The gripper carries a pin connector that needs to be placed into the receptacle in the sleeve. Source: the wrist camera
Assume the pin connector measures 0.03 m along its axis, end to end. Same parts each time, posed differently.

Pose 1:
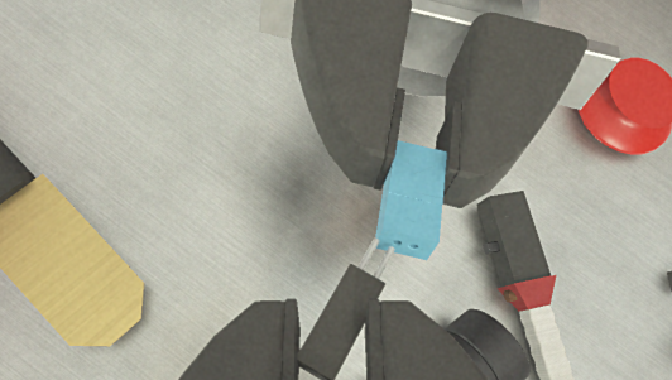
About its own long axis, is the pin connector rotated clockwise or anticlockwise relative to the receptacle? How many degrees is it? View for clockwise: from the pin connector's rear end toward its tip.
1° clockwise

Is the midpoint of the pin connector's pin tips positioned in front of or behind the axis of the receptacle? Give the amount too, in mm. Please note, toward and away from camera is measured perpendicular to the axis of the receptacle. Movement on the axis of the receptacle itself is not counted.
1 mm in front

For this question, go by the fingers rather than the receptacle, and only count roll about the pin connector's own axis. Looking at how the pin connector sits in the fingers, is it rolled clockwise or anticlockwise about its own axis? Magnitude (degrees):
8° clockwise

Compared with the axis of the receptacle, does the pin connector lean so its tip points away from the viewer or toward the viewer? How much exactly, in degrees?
4° toward

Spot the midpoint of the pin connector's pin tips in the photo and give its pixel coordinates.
[384, 244]

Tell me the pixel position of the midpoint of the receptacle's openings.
[405, 245]

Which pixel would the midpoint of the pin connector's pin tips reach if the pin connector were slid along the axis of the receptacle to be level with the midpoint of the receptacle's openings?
[384, 240]

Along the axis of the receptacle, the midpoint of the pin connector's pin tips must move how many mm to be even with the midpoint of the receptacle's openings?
1 mm

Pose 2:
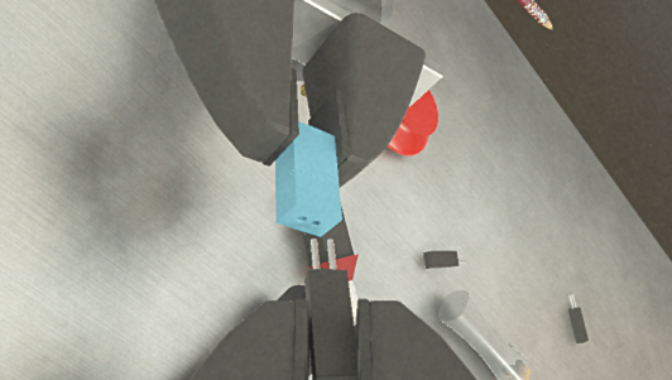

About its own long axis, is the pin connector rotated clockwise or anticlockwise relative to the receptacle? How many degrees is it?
25° anticlockwise

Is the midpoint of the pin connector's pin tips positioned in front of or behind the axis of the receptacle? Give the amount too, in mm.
1 mm behind

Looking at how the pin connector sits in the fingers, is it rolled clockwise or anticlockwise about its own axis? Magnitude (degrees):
11° clockwise

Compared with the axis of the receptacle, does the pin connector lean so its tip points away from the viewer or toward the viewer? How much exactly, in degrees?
2° away

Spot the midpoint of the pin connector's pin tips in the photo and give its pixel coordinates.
[322, 240]

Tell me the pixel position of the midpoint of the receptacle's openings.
[309, 221]

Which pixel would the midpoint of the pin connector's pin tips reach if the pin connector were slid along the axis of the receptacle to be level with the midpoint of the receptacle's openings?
[320, 222]

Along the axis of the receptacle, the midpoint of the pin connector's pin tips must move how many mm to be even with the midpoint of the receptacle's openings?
4 mm

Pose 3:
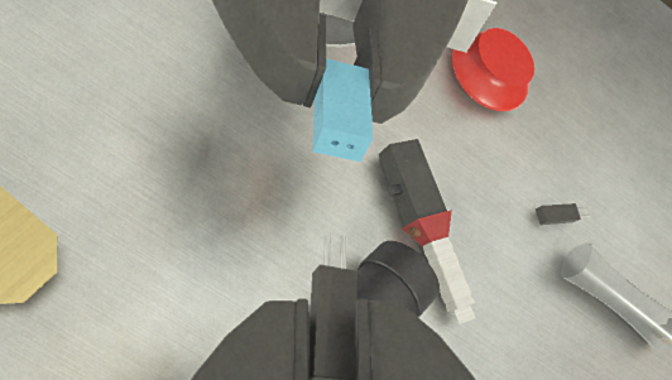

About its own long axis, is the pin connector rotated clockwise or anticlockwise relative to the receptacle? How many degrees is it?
2° clockwise

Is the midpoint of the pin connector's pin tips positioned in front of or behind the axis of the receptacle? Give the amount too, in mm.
5 mm behind

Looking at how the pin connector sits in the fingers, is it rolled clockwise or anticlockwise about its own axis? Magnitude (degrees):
20° clockwise

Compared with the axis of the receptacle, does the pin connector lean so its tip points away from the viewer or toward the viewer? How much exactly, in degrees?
6° toward

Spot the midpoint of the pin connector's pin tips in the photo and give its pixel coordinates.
[335, 235]

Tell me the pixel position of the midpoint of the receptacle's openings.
[342, 145]

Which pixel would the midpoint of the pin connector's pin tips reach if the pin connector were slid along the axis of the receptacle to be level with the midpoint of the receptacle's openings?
[334, 159]

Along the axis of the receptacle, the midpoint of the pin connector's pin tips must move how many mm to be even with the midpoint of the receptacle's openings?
21 mm

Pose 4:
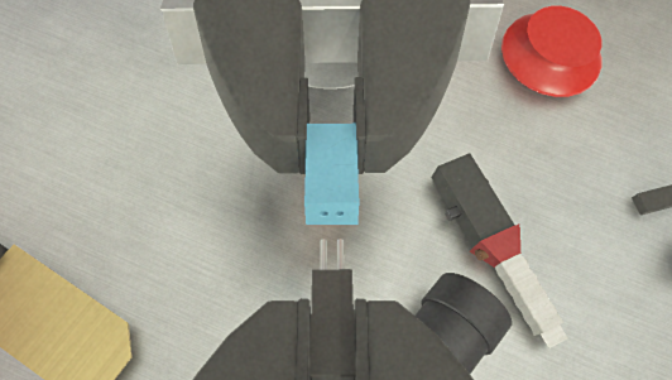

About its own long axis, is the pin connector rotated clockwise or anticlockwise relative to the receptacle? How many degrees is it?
0°

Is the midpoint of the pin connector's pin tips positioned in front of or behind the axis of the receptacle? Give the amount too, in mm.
0 mm

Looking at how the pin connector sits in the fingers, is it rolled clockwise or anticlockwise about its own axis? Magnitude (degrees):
0°

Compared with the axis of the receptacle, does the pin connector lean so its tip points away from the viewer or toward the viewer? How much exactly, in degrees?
0°

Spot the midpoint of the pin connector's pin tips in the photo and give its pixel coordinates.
[332, 240]

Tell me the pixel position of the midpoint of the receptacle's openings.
[331, 214]

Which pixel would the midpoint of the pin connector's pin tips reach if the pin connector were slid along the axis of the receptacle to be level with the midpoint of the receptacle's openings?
[331, 214]

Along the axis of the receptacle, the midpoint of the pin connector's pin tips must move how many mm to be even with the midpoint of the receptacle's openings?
7 mm
